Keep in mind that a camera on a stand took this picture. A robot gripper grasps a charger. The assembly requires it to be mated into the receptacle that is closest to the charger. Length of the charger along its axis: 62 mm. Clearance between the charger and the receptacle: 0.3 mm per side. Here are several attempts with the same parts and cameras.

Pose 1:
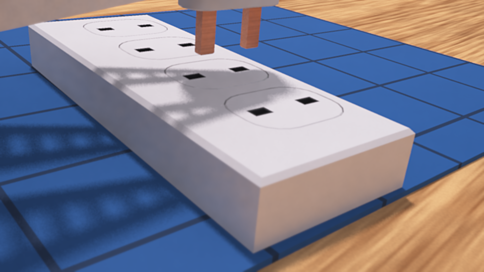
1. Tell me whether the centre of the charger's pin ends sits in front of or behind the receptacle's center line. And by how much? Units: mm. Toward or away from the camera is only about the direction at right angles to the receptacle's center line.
In front, 0.3 mm
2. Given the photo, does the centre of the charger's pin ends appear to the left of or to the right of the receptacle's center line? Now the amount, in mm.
Right, 3.4 mm
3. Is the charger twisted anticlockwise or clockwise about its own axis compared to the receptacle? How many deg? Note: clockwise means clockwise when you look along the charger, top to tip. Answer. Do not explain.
Anticlockwise, 1 deg
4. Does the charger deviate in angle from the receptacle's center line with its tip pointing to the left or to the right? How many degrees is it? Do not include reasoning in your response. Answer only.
0 deg
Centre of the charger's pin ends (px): (227, 50)
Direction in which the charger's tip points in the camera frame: [-0.08, 0.90, 0.42]

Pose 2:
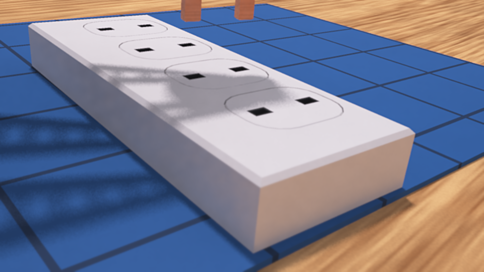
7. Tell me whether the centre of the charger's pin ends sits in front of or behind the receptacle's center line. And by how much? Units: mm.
In front, 1.8 mm
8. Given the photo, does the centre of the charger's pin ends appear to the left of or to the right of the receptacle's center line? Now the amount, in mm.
Left, 1.0 mm
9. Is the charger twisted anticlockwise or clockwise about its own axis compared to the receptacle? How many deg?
Clockwise, 11 deg
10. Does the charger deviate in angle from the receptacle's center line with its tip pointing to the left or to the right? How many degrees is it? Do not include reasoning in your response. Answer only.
0 deg
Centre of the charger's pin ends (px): (217, 19)
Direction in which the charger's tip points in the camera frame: [-0.08, 0.90, 0.42]

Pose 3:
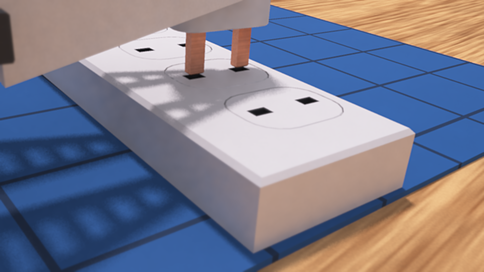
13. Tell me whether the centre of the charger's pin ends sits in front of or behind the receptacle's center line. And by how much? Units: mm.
0.0 mm
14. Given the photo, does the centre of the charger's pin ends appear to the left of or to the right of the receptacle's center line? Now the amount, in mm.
0.0 mm
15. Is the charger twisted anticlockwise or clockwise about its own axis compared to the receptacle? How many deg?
0 deg
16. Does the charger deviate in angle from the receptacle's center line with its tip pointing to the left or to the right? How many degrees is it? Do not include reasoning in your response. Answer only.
0 deg
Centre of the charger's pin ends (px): (217, 69)
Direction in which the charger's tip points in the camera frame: [-0.08, 0.90, 0.42]

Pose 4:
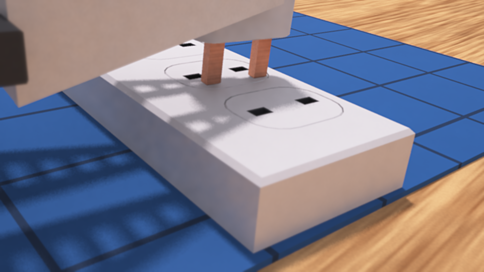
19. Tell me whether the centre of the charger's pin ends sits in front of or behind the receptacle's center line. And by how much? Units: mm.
In front, 8.4 mm
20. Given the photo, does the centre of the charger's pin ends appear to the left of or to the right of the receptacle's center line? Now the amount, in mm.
Right, 7.0 mm
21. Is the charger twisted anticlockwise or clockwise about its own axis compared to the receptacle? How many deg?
Clockwise, 2 deg
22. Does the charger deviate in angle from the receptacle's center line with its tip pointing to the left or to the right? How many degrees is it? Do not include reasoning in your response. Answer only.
Left, 2 deg
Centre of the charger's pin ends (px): (234, 79)
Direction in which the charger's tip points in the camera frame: [-0.12, 0.89, 0.44]

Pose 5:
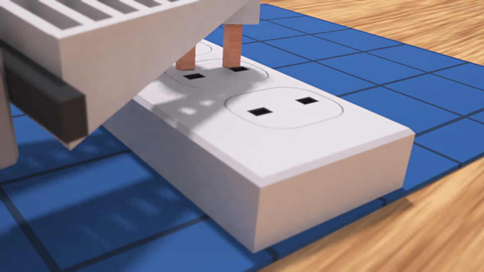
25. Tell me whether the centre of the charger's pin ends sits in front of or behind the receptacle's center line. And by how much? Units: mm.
In front, 2.1 mm
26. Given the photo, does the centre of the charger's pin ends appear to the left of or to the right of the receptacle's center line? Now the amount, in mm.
Left, 3.4 mm
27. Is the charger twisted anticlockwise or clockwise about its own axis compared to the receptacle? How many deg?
0 deg
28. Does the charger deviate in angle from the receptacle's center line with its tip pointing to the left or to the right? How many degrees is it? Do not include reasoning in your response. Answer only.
Right, 1 deg
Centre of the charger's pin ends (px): (209, 68)
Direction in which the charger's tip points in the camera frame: [-0.05, 0.96, 0.26]

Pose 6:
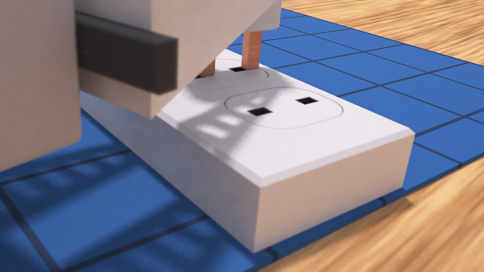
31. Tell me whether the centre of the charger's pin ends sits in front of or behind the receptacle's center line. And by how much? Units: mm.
Behind, 1.5 mm
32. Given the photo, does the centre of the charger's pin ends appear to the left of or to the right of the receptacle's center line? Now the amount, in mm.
Right, 4.3 mm
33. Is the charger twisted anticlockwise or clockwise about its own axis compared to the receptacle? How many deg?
Clockwise, 2 deg
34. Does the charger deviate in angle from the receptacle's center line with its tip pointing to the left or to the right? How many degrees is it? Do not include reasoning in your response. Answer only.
0 deg
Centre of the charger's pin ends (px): (228, 71)
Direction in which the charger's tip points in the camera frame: [-0.08, 0.90, 0.42]

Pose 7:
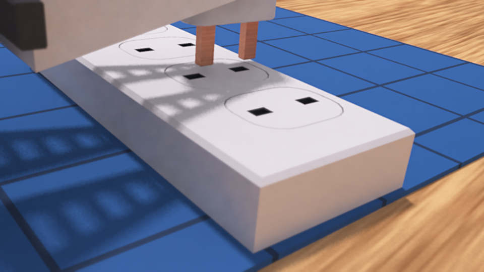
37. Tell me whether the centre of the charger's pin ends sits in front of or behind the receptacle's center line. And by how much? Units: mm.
Behind, 9.7 mm
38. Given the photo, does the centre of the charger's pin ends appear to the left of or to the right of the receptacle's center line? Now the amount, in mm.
Right, 3.2 mm
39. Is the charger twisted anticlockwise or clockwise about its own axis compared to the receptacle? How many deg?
0 deg
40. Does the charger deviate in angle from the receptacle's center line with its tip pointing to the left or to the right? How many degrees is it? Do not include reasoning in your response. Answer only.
0 deg
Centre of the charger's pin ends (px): (226, 61)
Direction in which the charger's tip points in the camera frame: [-0.08, 0.90, 0.42]

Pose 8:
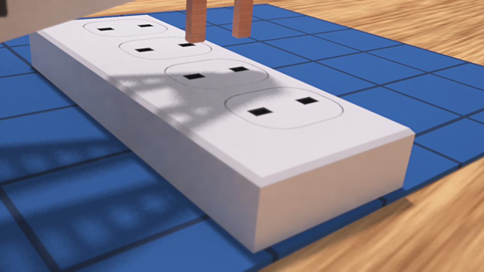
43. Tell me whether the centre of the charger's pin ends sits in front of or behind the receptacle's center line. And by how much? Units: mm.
0.0 mm
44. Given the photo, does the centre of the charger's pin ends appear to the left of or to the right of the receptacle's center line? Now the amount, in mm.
Left, 0.2 mm
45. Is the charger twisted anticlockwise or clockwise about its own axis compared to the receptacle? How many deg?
0 deg
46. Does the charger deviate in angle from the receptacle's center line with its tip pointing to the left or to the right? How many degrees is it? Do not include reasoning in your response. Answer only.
0 deg
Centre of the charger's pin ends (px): (218, 39)
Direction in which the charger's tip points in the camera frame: [-0.08, 0.90, 0.42]
